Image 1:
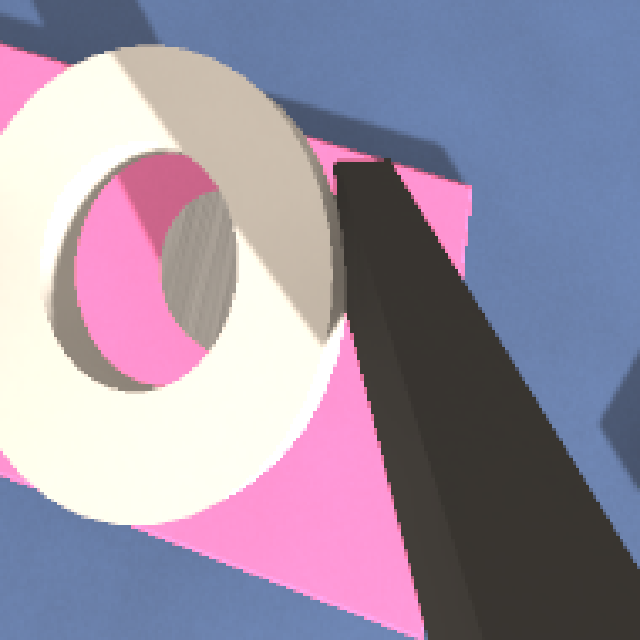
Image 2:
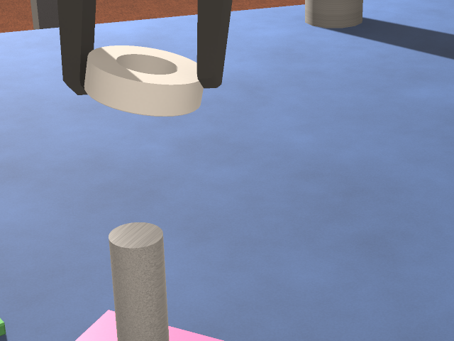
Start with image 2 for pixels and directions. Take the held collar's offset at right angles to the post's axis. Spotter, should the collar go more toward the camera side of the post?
Yes
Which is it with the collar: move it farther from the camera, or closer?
Move it closer to the camera, 1.8 mm.
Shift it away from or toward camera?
Toward
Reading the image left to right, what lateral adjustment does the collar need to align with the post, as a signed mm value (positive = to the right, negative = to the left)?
-4.7 mm
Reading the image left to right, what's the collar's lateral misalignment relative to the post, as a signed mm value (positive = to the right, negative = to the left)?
+4.7 mm
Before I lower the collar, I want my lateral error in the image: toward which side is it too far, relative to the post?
The right.
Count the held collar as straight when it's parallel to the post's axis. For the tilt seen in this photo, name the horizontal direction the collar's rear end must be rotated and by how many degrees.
Left, 11°
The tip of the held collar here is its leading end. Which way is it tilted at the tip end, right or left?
left
